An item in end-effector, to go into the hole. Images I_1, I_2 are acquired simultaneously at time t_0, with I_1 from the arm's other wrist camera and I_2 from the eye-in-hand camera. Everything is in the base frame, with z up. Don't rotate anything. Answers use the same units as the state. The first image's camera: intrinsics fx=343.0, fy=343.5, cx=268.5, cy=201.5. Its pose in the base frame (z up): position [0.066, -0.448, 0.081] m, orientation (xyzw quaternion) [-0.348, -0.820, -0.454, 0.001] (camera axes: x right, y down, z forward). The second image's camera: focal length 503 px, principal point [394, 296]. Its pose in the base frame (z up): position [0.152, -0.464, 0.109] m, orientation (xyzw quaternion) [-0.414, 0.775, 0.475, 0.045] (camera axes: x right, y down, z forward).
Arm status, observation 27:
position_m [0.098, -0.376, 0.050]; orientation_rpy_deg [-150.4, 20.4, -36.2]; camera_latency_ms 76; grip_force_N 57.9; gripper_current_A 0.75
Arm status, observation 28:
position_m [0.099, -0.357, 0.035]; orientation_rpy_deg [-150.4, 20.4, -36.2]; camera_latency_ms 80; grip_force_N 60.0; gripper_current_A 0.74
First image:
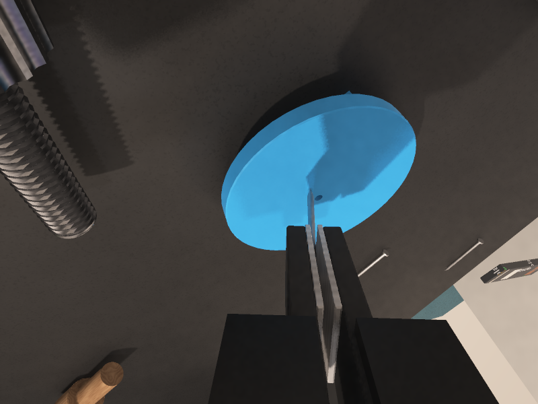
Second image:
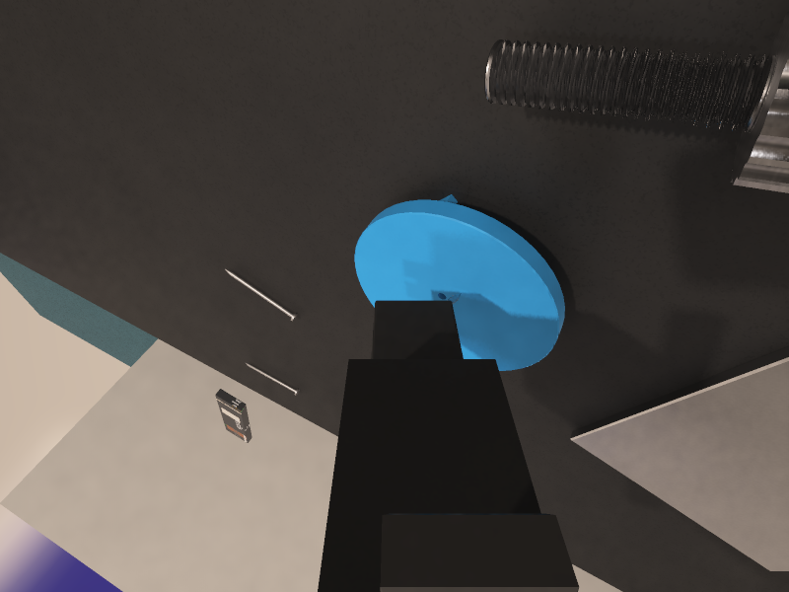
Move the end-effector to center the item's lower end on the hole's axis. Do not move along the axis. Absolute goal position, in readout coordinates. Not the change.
[0.100, -0.349, 0.035]
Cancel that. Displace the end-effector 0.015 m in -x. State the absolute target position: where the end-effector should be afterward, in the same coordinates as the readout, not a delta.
[0.084, -0.357, 0.035]
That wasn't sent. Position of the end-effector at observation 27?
[0.098, -0.376, 0.050]
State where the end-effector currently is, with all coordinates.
[0.099, -0.357, 0.035]
